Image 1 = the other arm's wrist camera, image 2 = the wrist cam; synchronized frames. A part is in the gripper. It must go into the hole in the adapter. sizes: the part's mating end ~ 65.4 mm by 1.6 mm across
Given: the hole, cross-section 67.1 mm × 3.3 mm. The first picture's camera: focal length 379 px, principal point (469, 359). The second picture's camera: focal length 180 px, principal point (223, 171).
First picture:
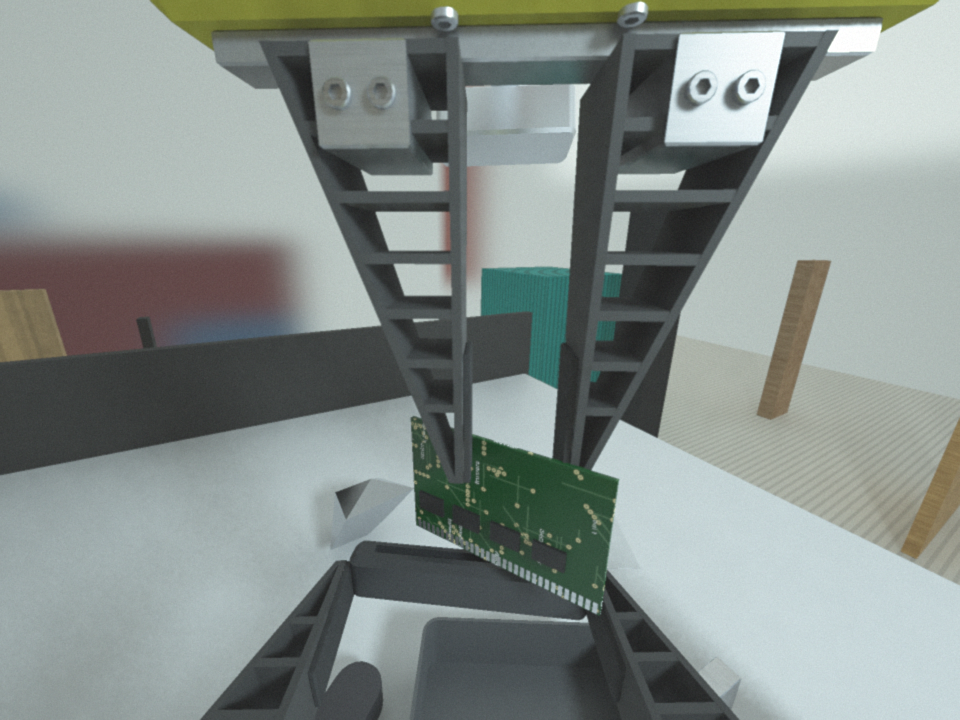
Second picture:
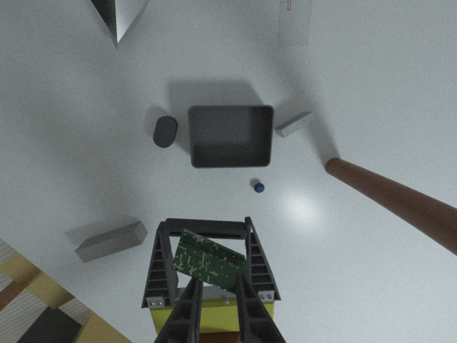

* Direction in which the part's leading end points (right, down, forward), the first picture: [0.00, 0.95, 0.30]
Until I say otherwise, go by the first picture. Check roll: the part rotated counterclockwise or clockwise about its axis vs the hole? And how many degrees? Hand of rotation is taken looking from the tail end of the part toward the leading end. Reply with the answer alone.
Clockwise, 26°
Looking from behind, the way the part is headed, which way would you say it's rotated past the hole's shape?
Clockwise.
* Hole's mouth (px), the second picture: (205, 234)
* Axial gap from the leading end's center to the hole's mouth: 3.9 mm
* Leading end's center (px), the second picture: (214, 242)
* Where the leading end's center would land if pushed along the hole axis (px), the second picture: (214, 239)
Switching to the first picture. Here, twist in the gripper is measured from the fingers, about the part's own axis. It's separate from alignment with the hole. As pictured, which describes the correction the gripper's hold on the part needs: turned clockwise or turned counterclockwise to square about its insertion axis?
It needs to be turned counterclockwise.
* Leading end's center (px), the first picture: (496, 563)
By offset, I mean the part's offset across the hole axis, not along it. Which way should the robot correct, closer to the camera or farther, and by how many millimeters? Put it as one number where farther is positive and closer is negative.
+5.9 mm
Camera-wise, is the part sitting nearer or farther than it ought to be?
nearer
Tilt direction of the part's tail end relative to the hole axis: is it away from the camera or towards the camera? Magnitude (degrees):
0°
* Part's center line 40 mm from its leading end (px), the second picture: (213, 280)
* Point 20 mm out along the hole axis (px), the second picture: (204, 250)
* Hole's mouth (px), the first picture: (470, 557)
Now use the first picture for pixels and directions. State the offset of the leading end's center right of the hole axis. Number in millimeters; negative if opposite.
8.6
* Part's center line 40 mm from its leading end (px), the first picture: (499, 454)
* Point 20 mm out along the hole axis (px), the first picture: (470, 508)
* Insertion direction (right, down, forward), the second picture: [-0.03, -0.32, 0.95]
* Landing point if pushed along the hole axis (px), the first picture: (496, 572)
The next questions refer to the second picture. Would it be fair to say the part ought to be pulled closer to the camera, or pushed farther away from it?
pulled
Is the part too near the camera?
No
